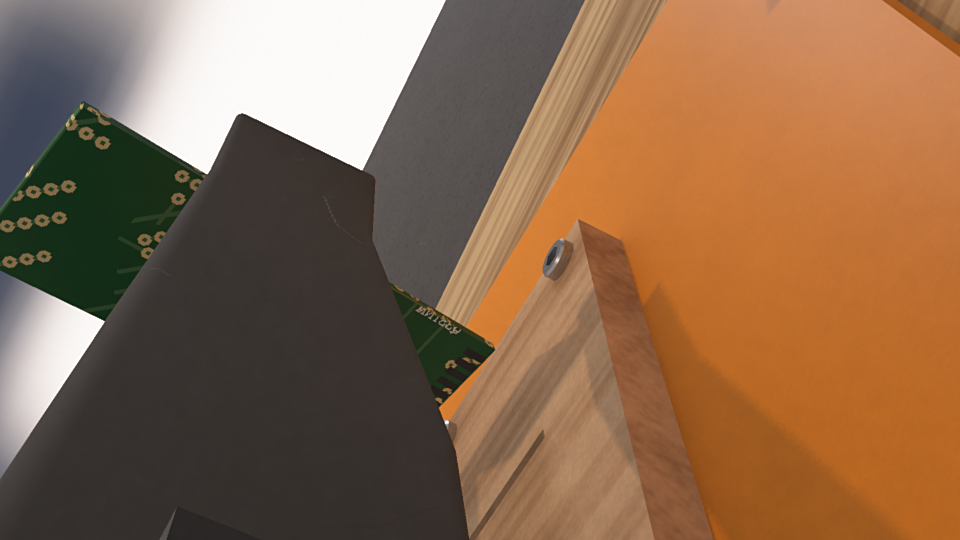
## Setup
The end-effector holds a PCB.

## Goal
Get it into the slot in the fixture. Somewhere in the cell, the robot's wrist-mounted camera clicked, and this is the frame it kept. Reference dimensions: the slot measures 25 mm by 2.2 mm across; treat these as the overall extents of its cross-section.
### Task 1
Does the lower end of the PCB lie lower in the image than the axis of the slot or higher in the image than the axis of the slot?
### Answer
higher

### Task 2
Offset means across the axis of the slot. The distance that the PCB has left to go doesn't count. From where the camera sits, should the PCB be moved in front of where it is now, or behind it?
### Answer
in front

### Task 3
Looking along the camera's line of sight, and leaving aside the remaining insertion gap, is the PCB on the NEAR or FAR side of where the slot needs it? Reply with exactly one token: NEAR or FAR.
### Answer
FAR

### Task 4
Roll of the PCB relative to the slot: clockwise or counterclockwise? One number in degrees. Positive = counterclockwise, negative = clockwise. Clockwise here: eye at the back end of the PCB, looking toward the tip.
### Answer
0

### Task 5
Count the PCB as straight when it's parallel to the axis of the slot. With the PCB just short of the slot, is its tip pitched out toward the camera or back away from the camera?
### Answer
Back away from the camera

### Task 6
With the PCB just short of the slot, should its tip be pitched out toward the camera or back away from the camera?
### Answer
Out toward the camera
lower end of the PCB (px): (440, 402)
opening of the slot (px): (498, 500)
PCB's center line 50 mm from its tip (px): (148, 246)
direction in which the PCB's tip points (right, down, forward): [0.72, 0.45, 0.53]
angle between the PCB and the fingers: 75 deg
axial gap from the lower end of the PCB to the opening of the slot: 9 mm
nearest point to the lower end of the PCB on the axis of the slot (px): (438, 474)
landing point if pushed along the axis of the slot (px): (495, 427)
